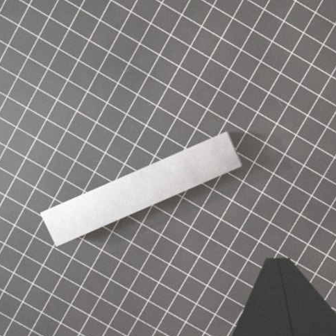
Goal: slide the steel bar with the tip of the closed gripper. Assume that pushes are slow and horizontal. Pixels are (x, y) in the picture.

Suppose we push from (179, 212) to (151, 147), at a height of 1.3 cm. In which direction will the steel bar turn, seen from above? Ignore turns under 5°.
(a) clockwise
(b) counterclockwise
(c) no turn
b
